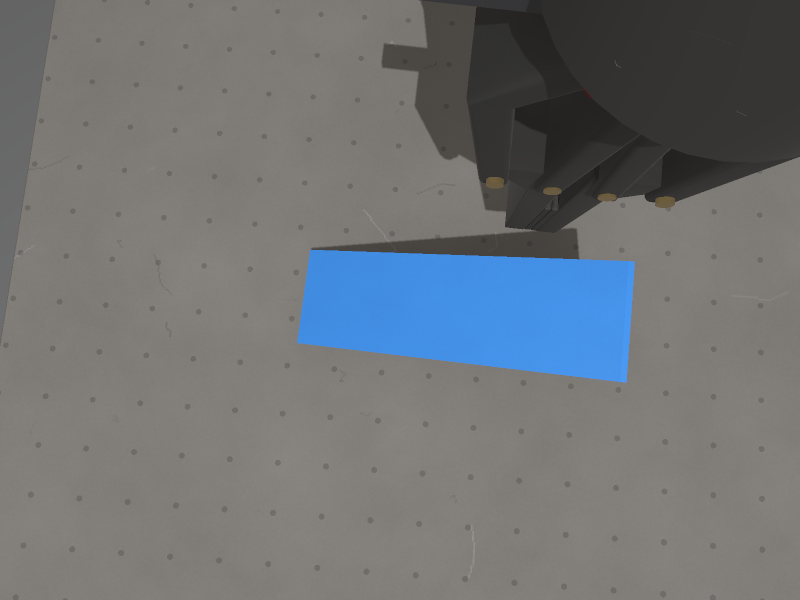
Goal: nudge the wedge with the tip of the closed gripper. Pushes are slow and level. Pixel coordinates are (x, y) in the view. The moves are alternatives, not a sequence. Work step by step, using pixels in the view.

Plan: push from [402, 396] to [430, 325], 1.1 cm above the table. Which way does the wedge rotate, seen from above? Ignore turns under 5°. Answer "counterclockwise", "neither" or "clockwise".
Center of mass: [487, 314]
Looking along the push, its line passes 1.9 cm left of the center of mass.
Pushing on the left turns it clockwise.
Answer: clockwise

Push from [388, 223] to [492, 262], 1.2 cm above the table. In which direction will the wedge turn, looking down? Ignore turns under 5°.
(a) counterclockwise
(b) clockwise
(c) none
Center of mass: [487, 314]
Looking along the push, its line passes 2.1 cm left of the center of mass.
The fingertip meets that side 75° from head-on, so it slides along it, and the force ends up near the center of mass.
Answer: c

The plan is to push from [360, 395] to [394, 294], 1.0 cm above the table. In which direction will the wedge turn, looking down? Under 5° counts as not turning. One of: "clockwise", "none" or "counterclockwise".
Center of mass: [487, 314]
Looking along the push, its line passes 3.7 cm left of the center of mass.
Pushing on the left turns it clockwise.
Answer: clockwise

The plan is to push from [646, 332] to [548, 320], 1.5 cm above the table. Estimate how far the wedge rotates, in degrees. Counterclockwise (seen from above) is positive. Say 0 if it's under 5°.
Center of mass: [487, 314]
Looking along the push, its line passes 0.1 cm right of the center of mass.
That leaves almost no lever to turn it.
Answer: 0

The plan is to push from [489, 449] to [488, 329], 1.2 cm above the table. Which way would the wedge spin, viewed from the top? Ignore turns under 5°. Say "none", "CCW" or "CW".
Center of mass: [487, 314]
Looking along the push, its line passes 0.1 cm right of the center of mass.
That leaves almost no lever to turn it.
Answer: none
